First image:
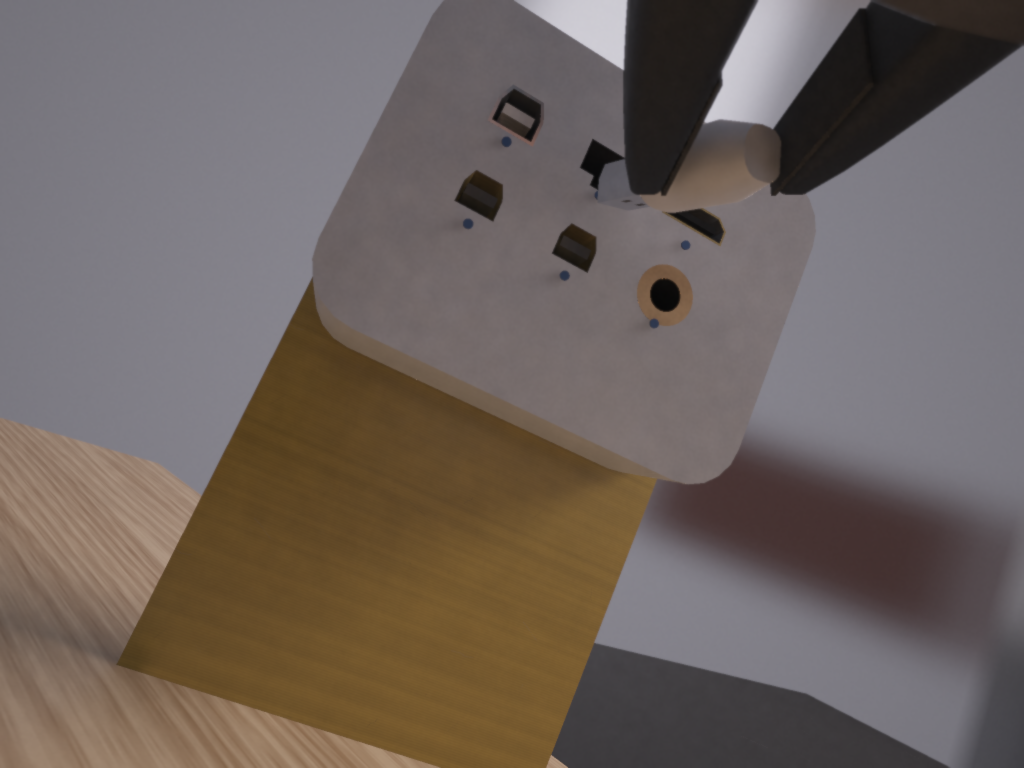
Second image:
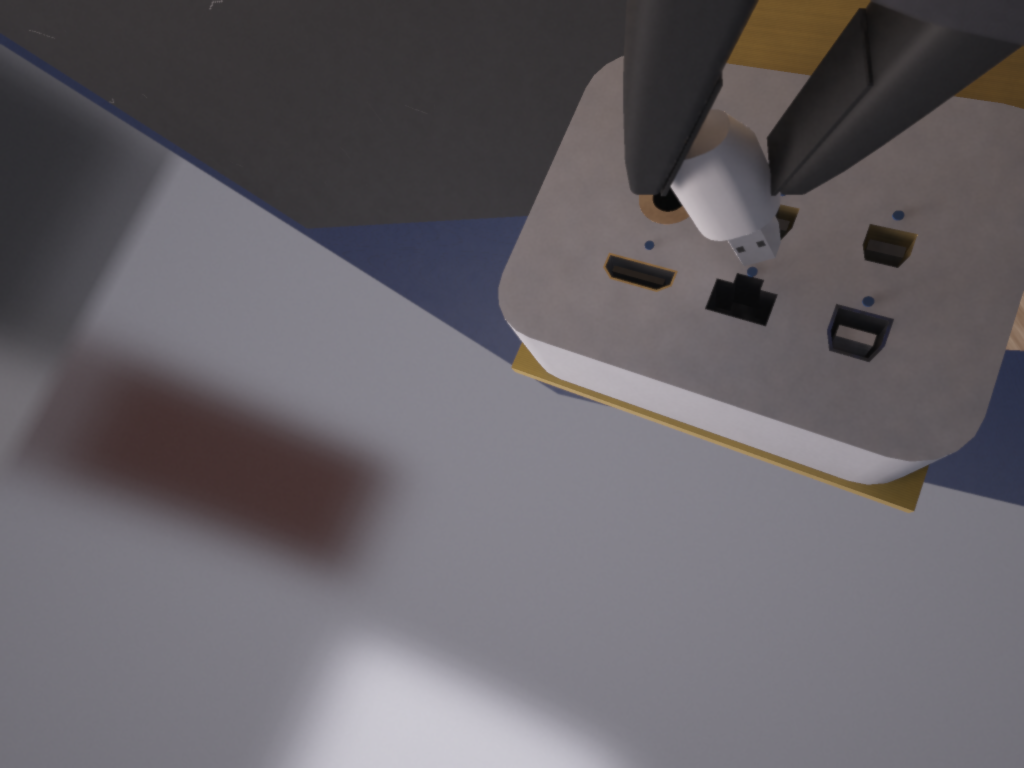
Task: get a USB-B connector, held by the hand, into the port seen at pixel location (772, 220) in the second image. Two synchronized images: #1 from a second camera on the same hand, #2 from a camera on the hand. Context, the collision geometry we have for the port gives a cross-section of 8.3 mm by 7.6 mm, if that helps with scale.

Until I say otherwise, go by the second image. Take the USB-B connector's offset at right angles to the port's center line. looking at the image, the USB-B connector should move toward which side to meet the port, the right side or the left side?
the right side
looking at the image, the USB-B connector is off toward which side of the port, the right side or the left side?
the left side
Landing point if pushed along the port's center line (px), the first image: (596, 201)
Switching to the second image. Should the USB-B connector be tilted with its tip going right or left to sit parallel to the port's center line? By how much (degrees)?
Left, 20 deg
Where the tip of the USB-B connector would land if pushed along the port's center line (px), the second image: (754, 265)
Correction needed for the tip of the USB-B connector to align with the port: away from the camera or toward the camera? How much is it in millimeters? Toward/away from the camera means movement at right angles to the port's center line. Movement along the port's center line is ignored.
Away, 10.3 mm
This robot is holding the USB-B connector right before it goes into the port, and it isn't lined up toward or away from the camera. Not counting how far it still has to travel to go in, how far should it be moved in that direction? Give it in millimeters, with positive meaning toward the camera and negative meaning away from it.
-10.3 mm
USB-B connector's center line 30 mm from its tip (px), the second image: (702, 143)
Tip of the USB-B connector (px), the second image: (758, 246)
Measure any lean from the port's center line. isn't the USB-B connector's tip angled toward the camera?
yes
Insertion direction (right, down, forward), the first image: [-0.27, 0.05, 0.96]
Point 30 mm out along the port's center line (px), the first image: (649, 196)
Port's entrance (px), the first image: (577, 246)
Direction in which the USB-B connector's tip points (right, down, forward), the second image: [0.57, 0.36, 0.74]
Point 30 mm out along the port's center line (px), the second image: (791, 123)
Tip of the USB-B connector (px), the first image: (613, 187)
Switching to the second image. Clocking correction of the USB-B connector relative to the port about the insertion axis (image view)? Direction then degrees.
CW 23 deg
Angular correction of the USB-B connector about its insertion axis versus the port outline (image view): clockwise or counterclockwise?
clockwise
